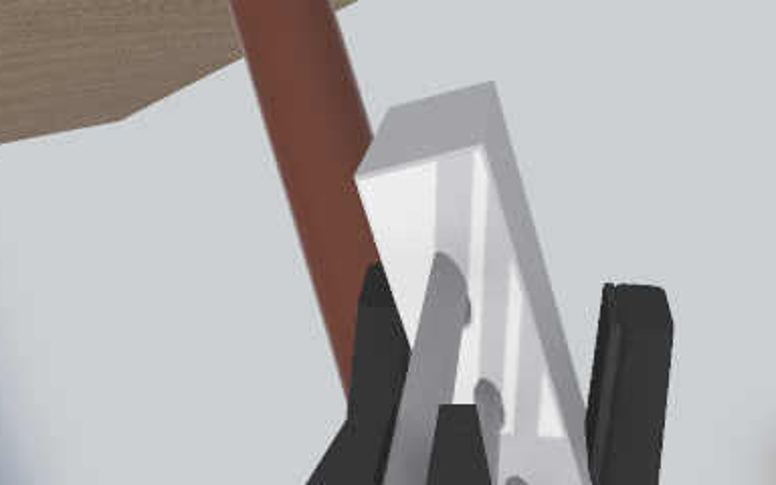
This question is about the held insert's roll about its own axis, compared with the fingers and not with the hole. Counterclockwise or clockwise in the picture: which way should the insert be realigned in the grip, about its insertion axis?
clockwise
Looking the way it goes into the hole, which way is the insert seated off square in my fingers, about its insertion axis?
Counterclockwise
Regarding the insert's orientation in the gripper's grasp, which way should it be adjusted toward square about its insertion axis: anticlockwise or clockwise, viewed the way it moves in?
Clockwise
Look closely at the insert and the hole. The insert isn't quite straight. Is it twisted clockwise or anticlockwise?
anticlockwise
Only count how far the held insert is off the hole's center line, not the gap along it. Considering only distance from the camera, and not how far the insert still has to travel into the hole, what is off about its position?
It is too close to the camera
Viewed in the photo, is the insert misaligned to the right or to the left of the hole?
Left
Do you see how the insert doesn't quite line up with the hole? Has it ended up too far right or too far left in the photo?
It's ended up too far left.
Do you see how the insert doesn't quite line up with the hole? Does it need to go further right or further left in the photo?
It needs to go further right.
